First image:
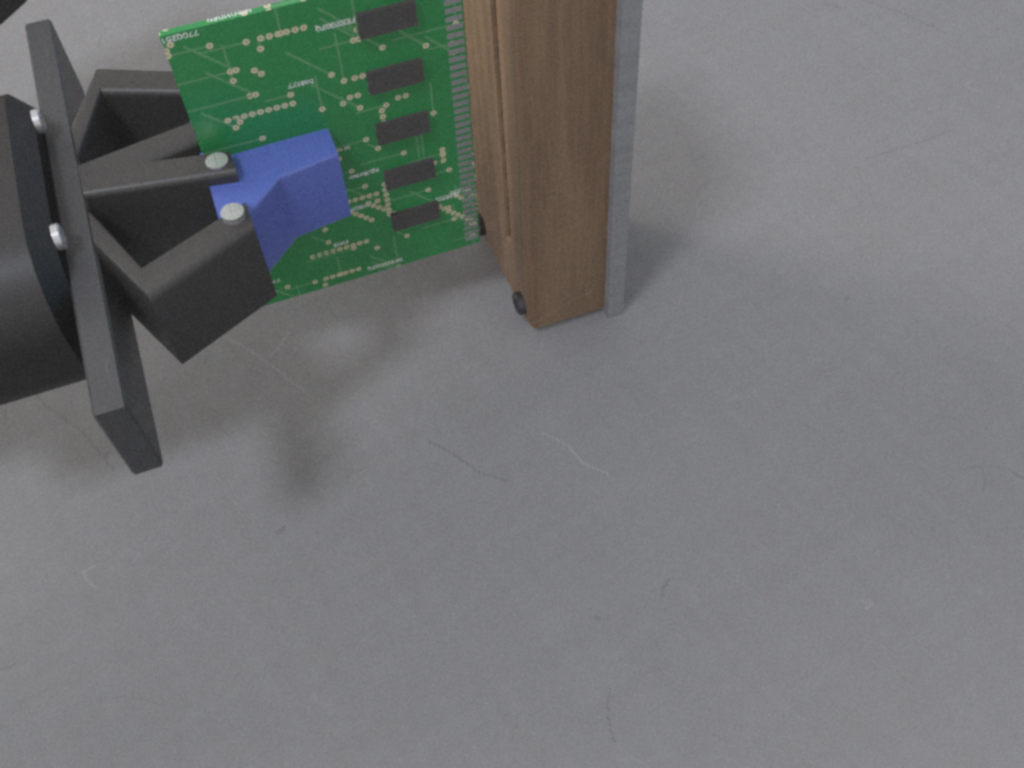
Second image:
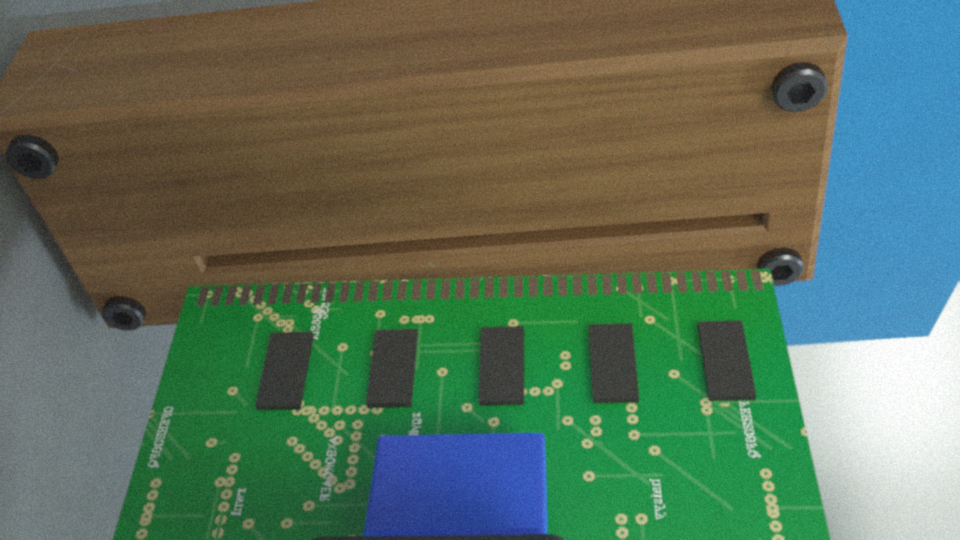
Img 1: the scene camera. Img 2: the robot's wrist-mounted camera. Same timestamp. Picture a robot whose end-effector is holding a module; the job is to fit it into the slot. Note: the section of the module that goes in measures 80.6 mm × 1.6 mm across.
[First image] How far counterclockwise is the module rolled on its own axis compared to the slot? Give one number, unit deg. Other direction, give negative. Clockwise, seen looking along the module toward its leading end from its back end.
-4
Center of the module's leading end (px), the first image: (470, 120)
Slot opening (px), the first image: (500, 112)
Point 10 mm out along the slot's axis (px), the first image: (458, 124)
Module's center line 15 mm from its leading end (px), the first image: (407, 137)
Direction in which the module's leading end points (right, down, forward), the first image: [0.94, -0.30, 0.18]
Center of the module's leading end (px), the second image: (473, 280)
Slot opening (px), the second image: (474, 244)
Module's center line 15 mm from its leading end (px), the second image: (469, 366)
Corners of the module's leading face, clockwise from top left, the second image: (201, 284), (756, 268), (754, 276), (204, 292)
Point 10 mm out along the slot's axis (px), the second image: (471, 296)
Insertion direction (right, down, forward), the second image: [0.03, -0.73, 0.68]
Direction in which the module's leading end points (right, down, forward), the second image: [0.03, -0.73, 0.68]
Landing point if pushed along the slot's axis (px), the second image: (475, 244)
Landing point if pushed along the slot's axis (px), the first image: (500, 112)

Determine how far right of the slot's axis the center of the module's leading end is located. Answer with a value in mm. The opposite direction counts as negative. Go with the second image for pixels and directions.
0.2

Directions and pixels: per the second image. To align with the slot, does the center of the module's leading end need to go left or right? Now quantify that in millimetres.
0.2 mm left
